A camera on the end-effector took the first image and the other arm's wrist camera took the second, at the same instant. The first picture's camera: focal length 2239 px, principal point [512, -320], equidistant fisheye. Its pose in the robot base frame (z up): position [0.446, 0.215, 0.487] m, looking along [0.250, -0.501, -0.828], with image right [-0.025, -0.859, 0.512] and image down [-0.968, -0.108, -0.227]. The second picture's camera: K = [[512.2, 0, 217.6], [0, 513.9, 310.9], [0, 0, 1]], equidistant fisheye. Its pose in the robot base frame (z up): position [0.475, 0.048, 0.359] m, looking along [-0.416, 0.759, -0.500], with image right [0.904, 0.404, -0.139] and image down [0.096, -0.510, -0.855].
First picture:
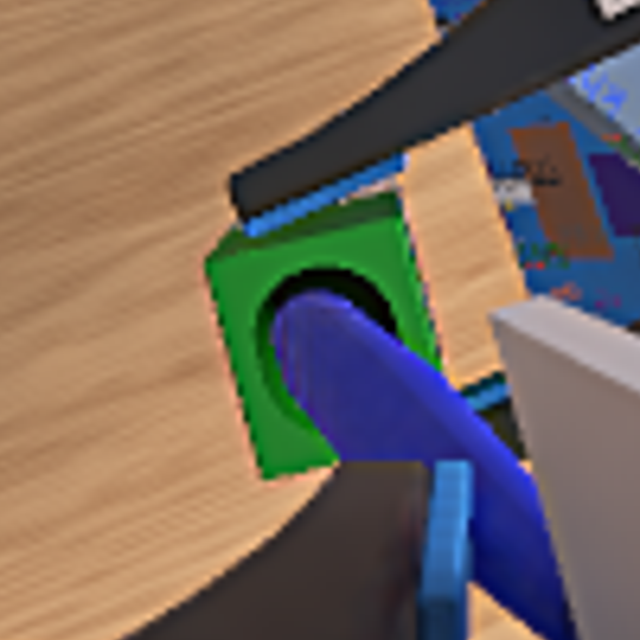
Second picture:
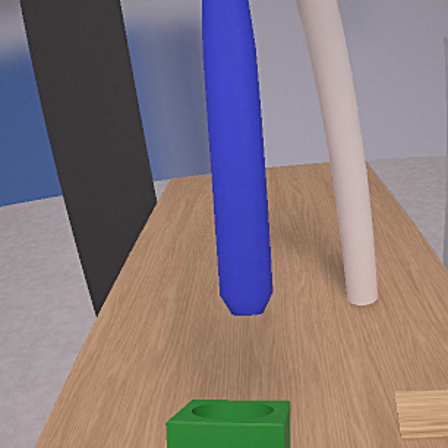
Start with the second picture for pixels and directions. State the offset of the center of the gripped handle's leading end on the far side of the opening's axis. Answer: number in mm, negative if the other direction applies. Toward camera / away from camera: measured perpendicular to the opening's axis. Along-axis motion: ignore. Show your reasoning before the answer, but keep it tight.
Leading end at [247, 313], opening at [232, 410]
Gap along the axis ≈ 19.9 mm
Pushed straight in, it lands at [249, 410]
Its miss has a component of 0.8 px toward the camera
Scale that way ≈ 1.18 px/mm
Offset = 0.8 / 1.18 = 0.7 mm
Answer: -0.7

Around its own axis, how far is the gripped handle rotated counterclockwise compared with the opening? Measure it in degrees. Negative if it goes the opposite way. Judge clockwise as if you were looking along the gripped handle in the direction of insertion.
+1

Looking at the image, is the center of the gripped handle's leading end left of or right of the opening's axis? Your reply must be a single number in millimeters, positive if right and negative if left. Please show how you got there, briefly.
Leading end at [247, 313], opening at [232, 410]
Gap along the axis ≈ 19.9 mm
Pushed straight in, it lands at [249, 410]
Its miss has a component of 16.8 px right
Scale that way ≈ 4.88 px/mm
Offset = 16.8 / 4.88 = 3.4 mm
Answer: +3.4

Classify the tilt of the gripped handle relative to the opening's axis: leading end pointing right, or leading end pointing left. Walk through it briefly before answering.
Leading end at [247, 313]
50 mm back along its center line: [230, 63]
If it were straight, that would be at [239, 74]
The difference has a component of 9.3 px left
At about 4.92 px/mm, that's 9.3 / 4.92 = 1.9 mm
Its back end leans asin(1.9 / 50) = 2° that way, so its leading end points right
Answer: Right

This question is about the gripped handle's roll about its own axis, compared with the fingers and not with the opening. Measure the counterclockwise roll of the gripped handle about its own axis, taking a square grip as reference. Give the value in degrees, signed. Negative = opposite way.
+15

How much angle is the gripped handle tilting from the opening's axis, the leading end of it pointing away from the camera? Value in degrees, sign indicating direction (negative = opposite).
+8

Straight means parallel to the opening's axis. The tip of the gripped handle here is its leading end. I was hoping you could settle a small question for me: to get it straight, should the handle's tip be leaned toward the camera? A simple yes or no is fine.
Yes
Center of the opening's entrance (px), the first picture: [329, 350]
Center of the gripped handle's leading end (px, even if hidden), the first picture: [315, 344]
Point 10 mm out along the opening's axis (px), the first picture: [327, 366]
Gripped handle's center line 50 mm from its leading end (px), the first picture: [403, 433]
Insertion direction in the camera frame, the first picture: [-0.06, 0.15, 0.99]
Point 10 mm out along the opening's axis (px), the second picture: [231, 362]
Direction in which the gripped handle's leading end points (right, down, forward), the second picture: [0.07, 0.98, 0.19]
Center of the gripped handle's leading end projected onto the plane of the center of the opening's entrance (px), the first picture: [321, 316]

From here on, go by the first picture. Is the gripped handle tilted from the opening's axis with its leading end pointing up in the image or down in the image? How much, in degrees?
Down, 1°
